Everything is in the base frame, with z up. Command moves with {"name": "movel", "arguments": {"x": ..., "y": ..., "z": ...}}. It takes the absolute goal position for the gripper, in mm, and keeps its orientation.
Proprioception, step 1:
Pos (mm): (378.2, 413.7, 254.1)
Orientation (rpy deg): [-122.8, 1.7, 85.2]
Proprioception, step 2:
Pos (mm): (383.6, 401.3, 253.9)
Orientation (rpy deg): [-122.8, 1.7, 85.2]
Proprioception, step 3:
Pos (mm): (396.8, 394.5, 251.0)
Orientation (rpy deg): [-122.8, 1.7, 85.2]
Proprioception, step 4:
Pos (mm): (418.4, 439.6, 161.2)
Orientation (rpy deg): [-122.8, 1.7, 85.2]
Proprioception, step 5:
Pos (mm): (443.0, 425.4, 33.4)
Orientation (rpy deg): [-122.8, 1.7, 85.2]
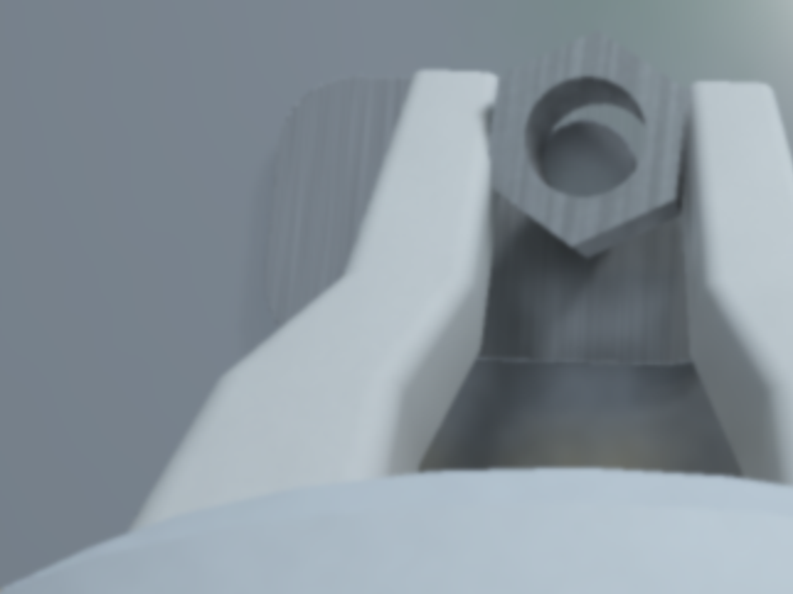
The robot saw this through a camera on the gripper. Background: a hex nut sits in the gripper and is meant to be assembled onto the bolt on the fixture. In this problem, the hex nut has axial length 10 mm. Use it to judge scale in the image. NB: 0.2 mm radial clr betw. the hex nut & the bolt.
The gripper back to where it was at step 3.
{"name": "movel", "arguments": {"x": 396.8, "y": 394.5, "z": 251.0}}
